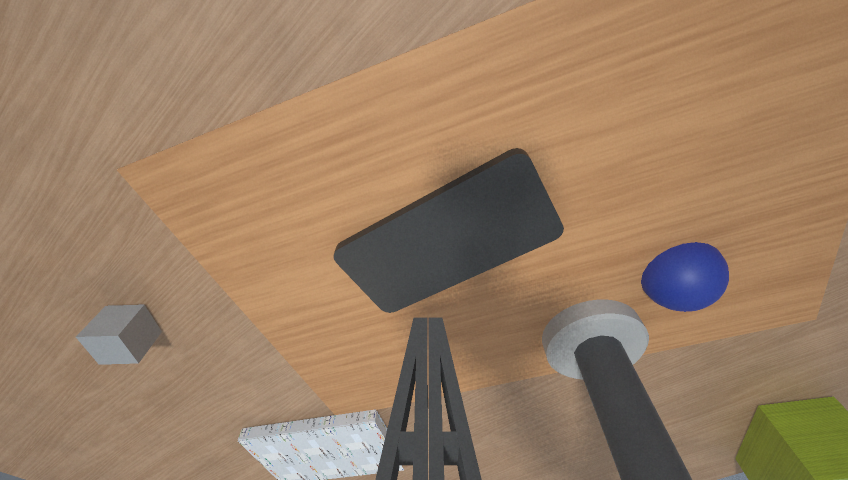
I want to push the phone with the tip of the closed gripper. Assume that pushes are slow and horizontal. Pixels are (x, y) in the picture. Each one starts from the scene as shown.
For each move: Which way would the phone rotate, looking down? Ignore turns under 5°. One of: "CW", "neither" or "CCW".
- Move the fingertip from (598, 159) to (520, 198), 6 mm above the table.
neither
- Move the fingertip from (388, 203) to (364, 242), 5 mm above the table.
CCW
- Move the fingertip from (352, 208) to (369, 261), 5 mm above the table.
CCW
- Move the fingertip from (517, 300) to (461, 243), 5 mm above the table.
CCW
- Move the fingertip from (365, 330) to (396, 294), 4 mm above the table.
neither
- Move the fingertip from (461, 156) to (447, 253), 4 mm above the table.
CW
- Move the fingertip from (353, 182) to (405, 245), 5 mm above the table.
CCW
